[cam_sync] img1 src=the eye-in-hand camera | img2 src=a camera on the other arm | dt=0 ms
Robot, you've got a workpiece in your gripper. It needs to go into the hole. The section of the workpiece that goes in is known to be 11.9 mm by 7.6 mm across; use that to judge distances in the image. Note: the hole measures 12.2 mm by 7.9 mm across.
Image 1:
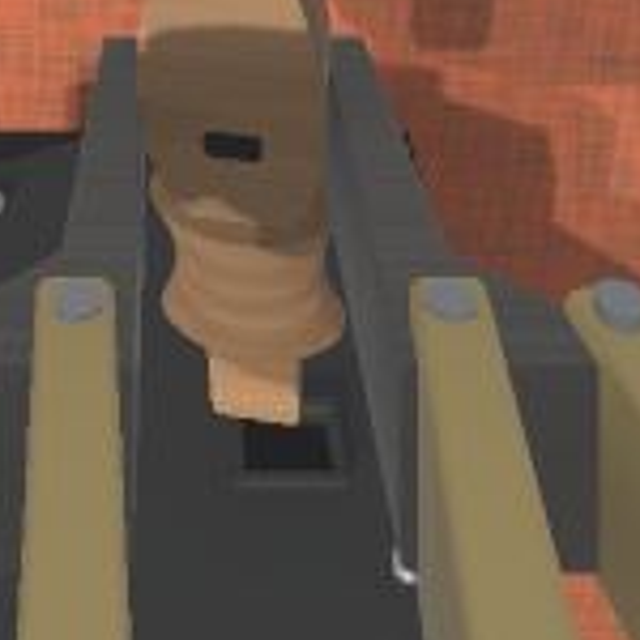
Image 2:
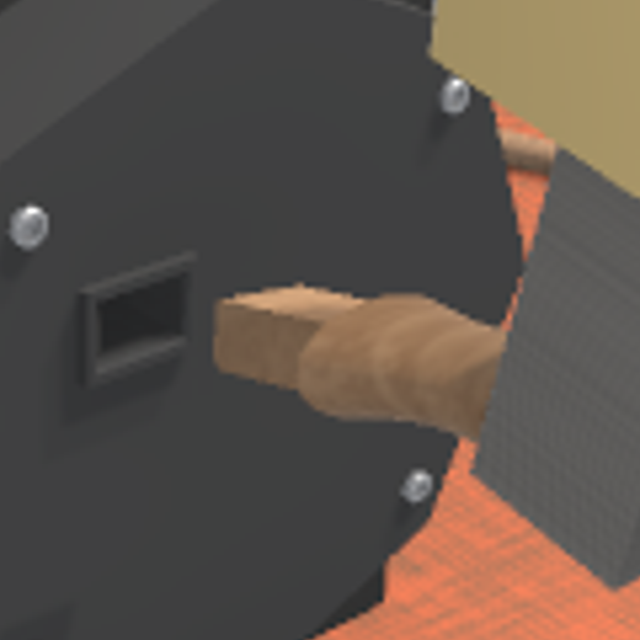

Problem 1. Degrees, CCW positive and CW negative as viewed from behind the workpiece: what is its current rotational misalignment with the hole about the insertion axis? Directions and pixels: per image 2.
-10°

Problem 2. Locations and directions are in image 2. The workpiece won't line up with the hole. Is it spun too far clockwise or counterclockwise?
It's spun 10° too far clockwise.

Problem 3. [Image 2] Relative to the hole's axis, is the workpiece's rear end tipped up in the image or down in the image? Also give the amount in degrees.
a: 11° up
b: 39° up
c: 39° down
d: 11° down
a

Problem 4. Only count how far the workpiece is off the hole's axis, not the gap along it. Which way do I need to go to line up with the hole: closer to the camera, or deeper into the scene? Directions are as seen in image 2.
Closer to the camera.

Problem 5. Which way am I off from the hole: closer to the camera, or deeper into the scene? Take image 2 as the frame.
Deeper into the scene.

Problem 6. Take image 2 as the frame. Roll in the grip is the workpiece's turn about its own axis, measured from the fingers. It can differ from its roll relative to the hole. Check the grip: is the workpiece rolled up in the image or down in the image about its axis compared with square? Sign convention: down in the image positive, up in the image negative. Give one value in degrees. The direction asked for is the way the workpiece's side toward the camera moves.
-10

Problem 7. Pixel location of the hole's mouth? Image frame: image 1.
(287, 437)

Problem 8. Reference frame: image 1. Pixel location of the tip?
(258, 393)

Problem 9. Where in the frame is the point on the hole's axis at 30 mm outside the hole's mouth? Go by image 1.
(291, 264)

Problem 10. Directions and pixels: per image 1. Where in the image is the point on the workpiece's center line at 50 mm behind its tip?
(241, 153)

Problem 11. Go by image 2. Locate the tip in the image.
(247, 324)

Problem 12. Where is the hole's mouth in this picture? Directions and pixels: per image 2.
(144, 322)

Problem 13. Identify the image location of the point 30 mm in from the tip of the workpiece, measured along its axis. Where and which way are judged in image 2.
(464, 376)

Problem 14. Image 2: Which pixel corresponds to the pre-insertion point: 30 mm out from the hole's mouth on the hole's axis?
(330, 431)

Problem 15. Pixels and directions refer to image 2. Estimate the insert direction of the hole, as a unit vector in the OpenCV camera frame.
[-0.67, -0.39, 0.63]

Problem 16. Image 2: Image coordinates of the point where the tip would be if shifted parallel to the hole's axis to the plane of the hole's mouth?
(176, 284)

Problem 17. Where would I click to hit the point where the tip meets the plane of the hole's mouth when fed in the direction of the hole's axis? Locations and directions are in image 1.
(257, 461)

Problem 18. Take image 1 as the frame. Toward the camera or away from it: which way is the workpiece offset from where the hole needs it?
Toward

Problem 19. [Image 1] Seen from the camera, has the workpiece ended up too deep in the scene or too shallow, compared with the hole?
Too shallow

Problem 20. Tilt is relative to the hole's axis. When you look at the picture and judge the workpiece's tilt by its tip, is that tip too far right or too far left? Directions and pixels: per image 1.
The tip is too far right.

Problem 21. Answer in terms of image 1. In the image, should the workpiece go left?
No

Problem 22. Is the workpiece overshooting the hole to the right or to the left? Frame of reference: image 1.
left
